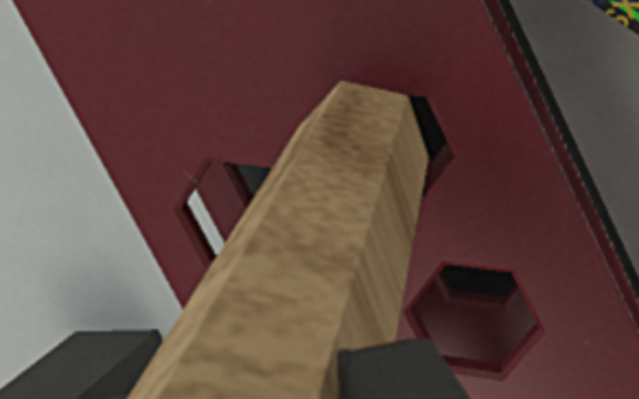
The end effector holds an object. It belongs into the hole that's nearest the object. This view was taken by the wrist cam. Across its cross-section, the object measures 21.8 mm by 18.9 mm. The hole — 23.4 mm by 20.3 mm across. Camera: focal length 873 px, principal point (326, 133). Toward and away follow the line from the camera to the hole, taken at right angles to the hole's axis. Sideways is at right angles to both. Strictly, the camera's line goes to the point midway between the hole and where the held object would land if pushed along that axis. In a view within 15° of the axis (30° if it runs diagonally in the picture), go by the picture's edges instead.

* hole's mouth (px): (387, 151)
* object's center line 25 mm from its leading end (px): (338, 203)
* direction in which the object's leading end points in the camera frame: [0.17, -0.33, 0.93]
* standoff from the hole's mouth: 10.7 mm
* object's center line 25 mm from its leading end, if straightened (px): (330, 191)
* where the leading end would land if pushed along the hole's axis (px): (373, 126)
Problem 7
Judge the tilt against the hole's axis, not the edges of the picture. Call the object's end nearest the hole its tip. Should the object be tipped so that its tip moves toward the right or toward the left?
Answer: Its tip should move toward the right.
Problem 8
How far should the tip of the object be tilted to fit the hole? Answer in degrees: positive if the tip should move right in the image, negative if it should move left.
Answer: +4°
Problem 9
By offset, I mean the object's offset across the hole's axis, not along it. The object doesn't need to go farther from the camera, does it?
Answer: Yes, it does.
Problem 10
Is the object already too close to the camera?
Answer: Yes
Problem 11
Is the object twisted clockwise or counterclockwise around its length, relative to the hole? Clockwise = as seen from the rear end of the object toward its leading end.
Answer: clockwise
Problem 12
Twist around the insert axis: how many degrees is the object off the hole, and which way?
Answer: 9°, clockwise
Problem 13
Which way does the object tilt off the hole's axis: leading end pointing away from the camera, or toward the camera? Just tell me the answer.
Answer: toward
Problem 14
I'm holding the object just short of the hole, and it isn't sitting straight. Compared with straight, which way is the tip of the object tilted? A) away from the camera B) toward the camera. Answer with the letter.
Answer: B
